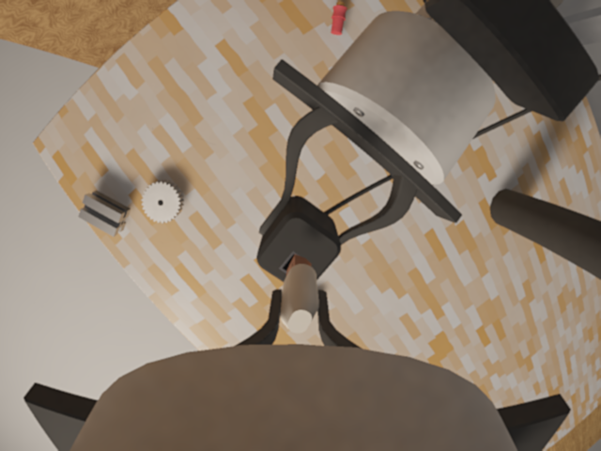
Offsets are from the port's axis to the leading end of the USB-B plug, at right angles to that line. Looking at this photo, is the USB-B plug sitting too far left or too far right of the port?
It's sitting too far right.
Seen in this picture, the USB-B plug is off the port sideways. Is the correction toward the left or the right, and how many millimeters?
Toward the left, 1.8 mm
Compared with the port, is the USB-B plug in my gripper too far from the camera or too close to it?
It's too close to the camera.
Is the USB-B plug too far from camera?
No
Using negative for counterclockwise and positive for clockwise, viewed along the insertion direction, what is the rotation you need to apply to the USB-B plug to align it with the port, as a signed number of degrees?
+13°
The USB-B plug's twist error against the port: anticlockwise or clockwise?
The twist error is anticlockwise.
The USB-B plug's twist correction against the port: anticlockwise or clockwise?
The twist correction is clockwise.
